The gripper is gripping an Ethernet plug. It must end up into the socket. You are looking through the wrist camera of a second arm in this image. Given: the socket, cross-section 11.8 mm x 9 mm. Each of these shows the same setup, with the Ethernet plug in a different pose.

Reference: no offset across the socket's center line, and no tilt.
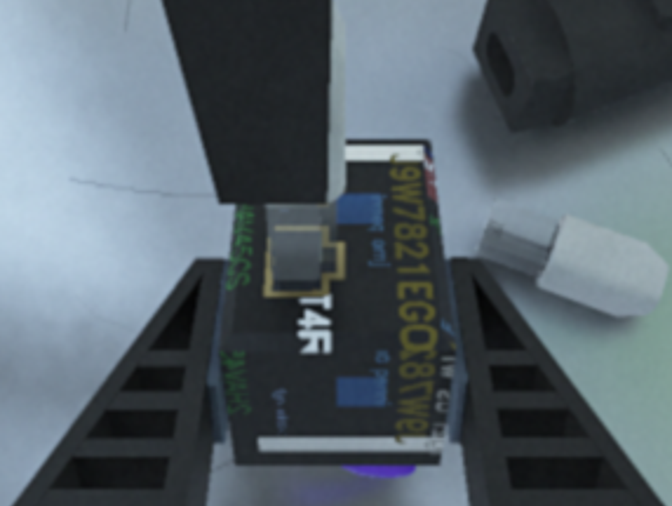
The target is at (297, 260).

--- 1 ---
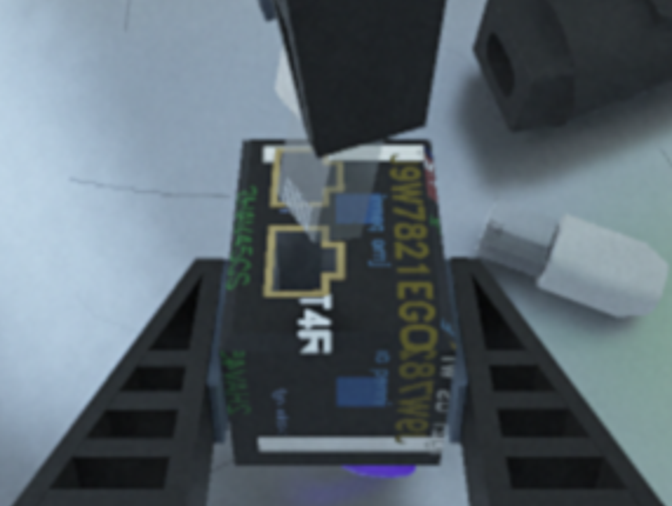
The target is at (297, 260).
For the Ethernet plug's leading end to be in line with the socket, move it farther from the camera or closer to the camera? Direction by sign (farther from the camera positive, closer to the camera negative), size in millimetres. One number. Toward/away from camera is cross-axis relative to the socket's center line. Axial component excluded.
+4.3
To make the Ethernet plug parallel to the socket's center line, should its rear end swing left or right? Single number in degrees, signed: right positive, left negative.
-12
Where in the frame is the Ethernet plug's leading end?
(317, 215)

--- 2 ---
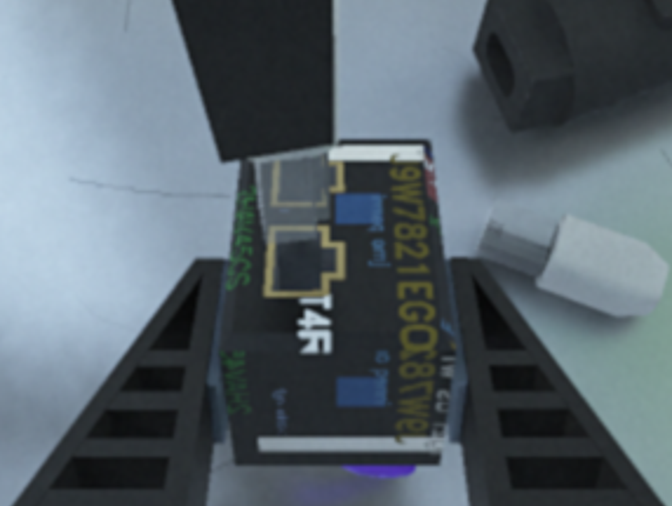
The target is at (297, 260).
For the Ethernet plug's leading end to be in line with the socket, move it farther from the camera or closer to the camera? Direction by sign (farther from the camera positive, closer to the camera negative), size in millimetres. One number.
+1.0
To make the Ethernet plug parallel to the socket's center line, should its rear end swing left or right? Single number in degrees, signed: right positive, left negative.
0
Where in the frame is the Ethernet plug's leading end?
(286, 212)

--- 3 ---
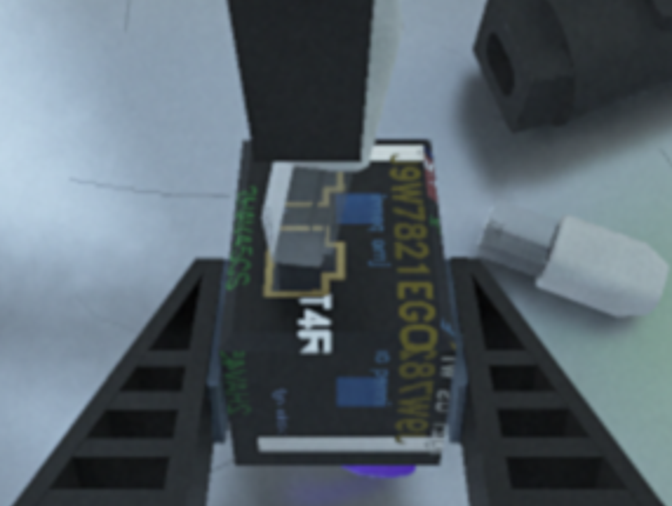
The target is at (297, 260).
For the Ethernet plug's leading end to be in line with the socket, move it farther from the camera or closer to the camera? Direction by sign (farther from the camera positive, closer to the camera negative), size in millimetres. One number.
+1.1
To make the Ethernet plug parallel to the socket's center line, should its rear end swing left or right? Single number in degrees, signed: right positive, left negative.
-14
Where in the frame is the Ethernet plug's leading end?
(290, 242)

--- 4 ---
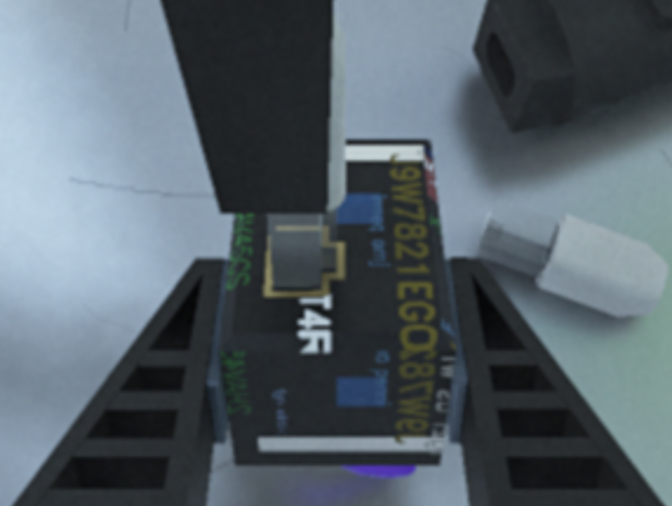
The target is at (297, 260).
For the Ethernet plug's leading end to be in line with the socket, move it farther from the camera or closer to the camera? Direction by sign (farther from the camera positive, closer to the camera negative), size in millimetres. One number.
0.0
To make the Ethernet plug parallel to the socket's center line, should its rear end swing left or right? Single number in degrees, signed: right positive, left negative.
0
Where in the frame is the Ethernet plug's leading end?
(298, 257)

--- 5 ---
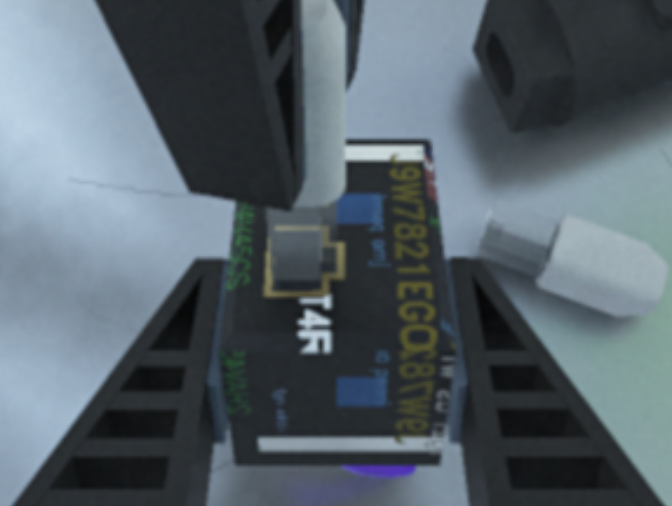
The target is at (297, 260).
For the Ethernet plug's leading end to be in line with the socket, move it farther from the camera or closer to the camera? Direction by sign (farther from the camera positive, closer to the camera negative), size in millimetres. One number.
0.0
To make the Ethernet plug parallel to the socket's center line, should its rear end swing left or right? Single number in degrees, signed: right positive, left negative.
0
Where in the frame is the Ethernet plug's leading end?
(297, 250)

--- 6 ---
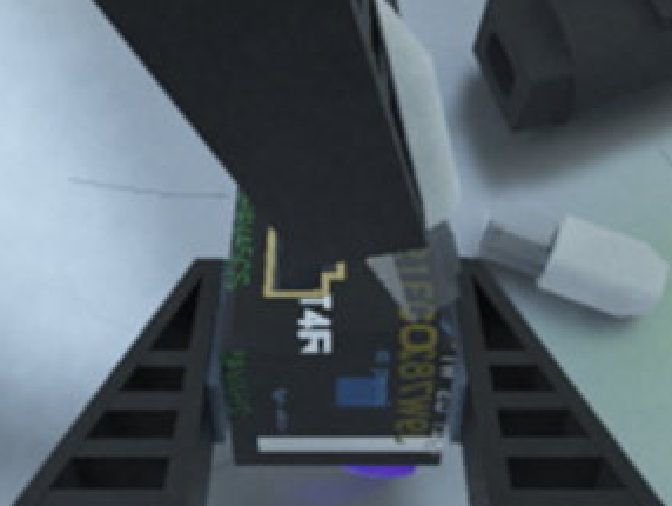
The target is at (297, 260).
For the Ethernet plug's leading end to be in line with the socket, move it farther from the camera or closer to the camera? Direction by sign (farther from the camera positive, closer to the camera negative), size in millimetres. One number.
+13.3
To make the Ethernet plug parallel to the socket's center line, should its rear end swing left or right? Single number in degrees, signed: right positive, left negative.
+14
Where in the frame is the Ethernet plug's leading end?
(413, 280)

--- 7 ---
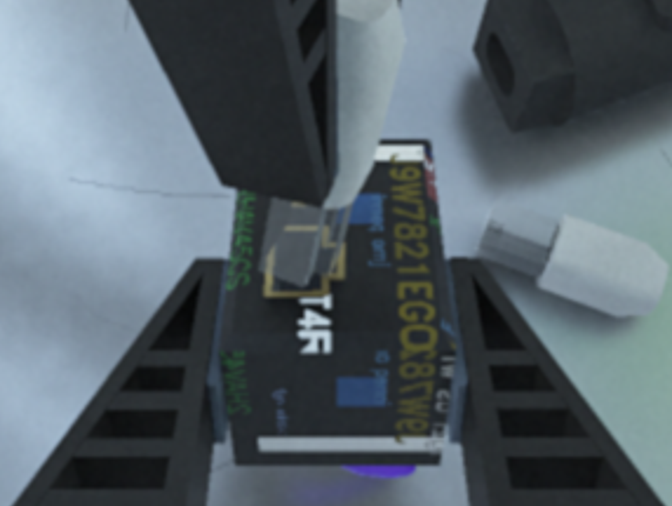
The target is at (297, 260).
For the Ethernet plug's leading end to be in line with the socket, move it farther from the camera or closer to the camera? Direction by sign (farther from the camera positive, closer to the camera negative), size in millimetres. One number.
+1.5
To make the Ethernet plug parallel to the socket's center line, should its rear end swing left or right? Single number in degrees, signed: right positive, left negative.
-11
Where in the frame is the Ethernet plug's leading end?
(296, 254)
